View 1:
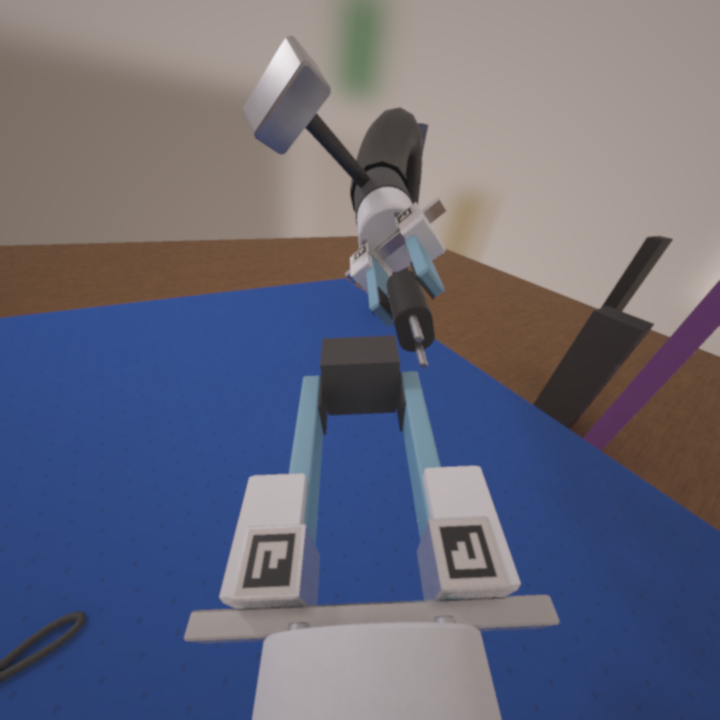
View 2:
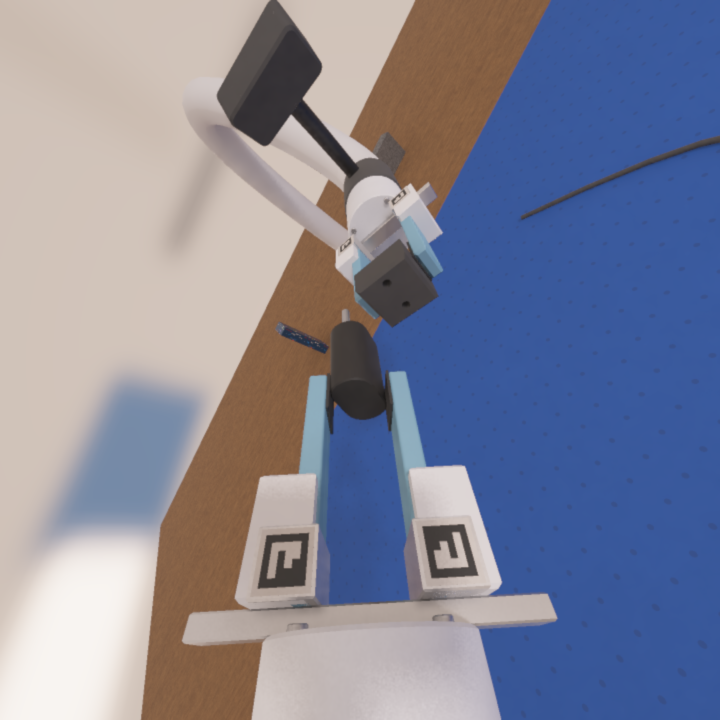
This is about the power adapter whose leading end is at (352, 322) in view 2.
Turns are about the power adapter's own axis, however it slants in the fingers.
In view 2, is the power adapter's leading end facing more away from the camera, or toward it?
away
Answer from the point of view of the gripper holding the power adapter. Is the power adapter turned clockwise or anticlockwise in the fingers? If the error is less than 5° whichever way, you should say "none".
anticlockwise
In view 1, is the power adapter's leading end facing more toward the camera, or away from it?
toward
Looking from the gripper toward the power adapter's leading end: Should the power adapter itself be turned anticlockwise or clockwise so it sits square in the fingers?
clockwise
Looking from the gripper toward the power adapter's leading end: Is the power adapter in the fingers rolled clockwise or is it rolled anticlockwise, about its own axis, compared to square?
anticlockwise
